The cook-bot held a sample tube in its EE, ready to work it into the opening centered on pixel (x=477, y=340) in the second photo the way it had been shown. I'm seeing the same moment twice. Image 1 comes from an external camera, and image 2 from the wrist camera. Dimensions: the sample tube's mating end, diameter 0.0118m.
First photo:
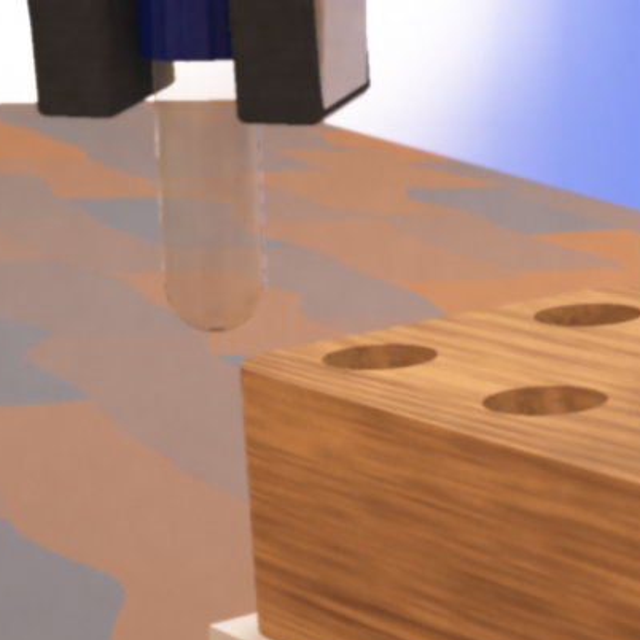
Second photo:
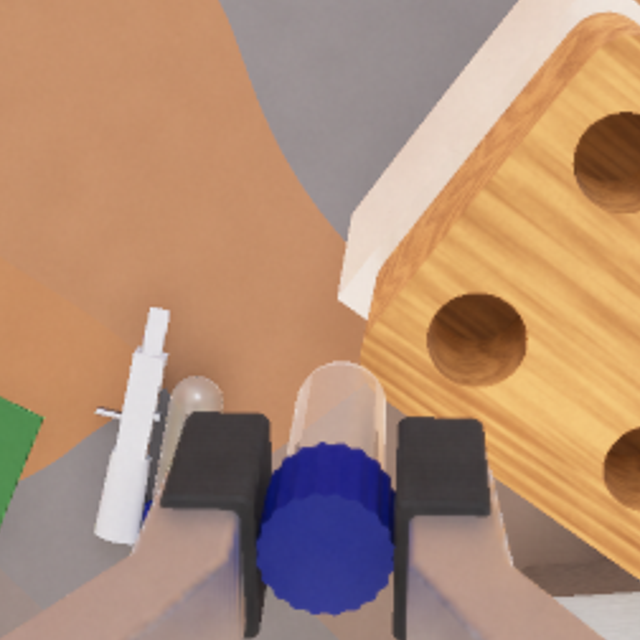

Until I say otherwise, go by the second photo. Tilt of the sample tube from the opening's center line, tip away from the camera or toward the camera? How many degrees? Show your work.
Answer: Tip at (343, 389)
30 mm back along its center line: (332, 491)
If it were straight, that would be at (321, 486)
The difference has a component of 3.9 px away from the camera
At about 7.83 px/mm, that's 3.9 / 7.83 = 0.5 mm
Its back end leans asin(0.5 / 30) = 1° that way, so its tip points toward the camera
So: Toward, 1°

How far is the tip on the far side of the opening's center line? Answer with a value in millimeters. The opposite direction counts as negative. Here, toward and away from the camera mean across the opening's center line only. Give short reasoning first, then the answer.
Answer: The second photo: tip at (343, 389), opening at (477, 340)
The first photo: tip at (216, 330), opening at (379, 356)
Let g be the gap along the axis, d the offset away from the second photo's camera, and s the offset to the right in the second photo
s ≈ -17.3 mm
In the second photo it looks 6.0 mm out along the axis: 0.34 g + 0.93 d + 0.13 s = 6.0
In the first photo it looks 4.1 mm out along the axis: 0.98 g - 0.2 d - 0.09 s = 4.1
Solving: g = 4.1 mm, d = 7.4 mm
So: 7.4

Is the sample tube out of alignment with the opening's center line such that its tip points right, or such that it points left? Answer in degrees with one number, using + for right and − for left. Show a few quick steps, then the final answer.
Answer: Tip at (343, 389)
30 mm back along its center line: (332, 491)
If it were straight, that would be at (321, 486)
The difference has a component of 10.6 px right
At about 8.72 px/mm, that's 10.6 / 8.72 = 1.2 mm
Its back end leans asin(1.2 / 30) = 2° that way, so its tip points left
So: -2
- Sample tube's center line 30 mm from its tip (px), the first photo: (205, 73)
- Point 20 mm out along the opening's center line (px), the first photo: (370, 188)
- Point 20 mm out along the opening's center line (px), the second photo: (478, 395)
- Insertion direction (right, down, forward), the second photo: [-0.01, -0.43, 0.90]
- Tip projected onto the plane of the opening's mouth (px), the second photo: (345, 378)
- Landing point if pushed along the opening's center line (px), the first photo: (219, 364)

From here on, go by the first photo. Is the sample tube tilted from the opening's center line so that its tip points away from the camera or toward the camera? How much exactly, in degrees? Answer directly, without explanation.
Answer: Away, 2°

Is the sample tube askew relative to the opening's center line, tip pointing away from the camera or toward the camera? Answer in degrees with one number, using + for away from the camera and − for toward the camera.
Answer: 2

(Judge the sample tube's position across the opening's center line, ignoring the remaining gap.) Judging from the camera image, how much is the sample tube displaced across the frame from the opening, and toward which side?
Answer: 18.8 mm toward the left

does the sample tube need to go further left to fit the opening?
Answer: no
